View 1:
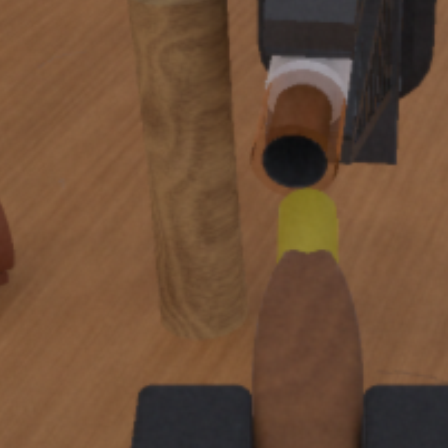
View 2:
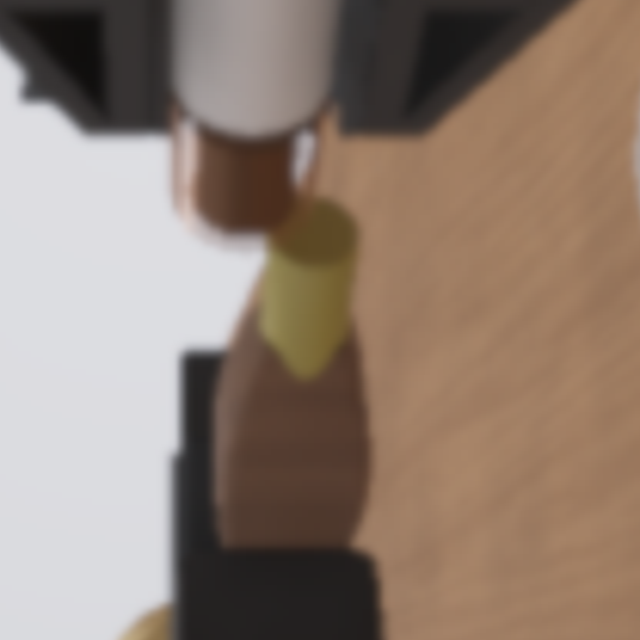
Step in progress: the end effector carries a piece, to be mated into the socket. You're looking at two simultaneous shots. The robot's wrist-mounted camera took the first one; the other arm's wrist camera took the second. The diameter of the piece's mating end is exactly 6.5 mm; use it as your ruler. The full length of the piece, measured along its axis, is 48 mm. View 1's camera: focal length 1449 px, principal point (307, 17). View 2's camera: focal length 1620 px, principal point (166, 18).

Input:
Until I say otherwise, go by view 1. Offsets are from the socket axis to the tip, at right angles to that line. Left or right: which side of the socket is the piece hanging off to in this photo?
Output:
right

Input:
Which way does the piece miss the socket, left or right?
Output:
right

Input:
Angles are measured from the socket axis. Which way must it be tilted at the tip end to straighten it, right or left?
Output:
right

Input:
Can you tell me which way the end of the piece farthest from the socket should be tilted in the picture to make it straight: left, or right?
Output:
Left

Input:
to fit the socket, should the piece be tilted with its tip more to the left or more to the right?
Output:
right

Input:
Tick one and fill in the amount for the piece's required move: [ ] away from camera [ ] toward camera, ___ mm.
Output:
Toward camera, 4.6 mm

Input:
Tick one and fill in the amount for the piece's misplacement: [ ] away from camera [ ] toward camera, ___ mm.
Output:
Away from camera, 4.6 mm

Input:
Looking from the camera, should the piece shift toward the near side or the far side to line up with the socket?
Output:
Near side
